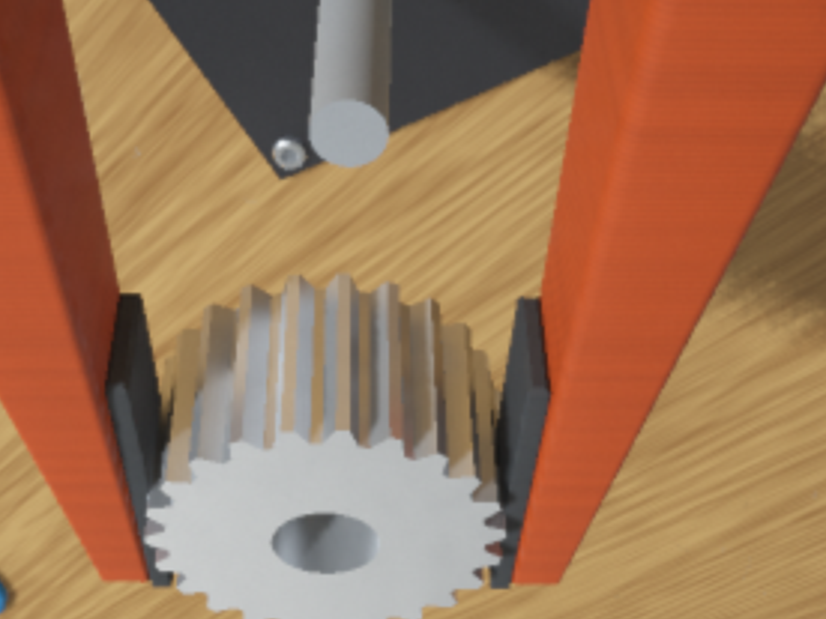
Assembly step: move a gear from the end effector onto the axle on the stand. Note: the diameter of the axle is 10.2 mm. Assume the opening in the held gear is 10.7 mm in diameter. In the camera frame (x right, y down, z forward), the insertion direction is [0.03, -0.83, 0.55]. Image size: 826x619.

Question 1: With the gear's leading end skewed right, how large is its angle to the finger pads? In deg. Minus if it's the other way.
0

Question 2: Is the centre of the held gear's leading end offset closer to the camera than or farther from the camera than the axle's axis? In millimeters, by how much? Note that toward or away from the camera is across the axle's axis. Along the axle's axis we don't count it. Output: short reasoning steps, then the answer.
Leading end at [328, 395], axle at [348, 134]
Gap along the axis ≈ 45.0 mm
Pushed straight on, it lands at [344, 127]
Its miss has a component of 6.8 px closer to the camera
Scale that way ≈ 6.57 px/mm
Offset = 6.8 / 6.57 = 1.0 mm
So: 1.0 mm closer

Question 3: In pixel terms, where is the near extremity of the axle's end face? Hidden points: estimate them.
[350, 100]

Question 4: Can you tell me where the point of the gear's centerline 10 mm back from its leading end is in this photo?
[327, 470]

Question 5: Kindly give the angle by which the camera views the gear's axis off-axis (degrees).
49

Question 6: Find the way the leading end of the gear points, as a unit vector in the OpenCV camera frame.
[0.00, -0.83, 0.55]

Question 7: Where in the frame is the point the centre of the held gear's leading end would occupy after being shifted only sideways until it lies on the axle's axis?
[334, 402]
